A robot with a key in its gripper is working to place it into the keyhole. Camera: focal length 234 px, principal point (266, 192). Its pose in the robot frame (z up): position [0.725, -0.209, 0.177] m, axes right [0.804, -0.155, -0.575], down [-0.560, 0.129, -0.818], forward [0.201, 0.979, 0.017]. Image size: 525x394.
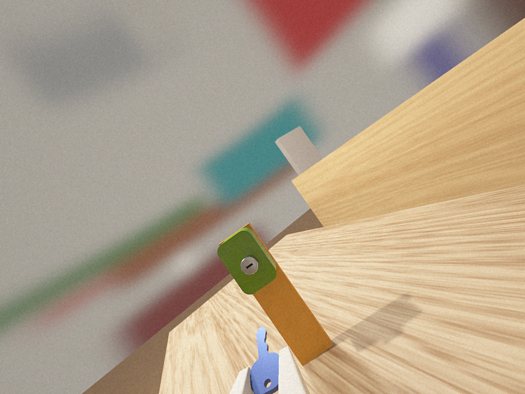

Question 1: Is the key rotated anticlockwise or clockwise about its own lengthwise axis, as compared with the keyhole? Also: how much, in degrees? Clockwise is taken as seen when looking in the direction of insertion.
Can't tell exactly from this view: somewhere between 18° clockwise and 15° anticlockwise. I'd look again from closer, or from another side.

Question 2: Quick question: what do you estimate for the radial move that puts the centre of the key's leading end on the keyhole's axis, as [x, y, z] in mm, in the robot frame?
[-3.6, 0.8, 21.6]

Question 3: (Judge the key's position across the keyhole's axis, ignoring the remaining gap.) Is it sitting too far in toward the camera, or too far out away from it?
Too far out away from it

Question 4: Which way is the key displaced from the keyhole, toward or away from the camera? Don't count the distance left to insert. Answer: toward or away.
away

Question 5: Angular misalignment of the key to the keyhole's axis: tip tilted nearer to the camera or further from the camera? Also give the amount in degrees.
nearer, 13°

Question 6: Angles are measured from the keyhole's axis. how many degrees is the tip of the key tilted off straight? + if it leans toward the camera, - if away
+13°

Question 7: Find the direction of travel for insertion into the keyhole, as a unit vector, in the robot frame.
[0.22, 0.98, 0.00]

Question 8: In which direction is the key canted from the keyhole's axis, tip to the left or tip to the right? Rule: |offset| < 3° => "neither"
left

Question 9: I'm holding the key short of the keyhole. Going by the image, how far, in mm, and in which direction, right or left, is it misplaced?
18 mm, right

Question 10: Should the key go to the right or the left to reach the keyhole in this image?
The left
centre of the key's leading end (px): (261, 328)
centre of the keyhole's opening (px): (249, 265)
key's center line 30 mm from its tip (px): (267, 373)
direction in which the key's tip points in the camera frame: [-0.13, -0.24, 0.96]

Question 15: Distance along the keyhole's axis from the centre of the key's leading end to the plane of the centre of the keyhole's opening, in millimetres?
Unclear at this size: about 60 to 85 mm. A closer look would help.
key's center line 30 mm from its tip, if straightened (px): (258, 361)
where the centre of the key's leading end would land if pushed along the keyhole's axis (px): (265, 281)
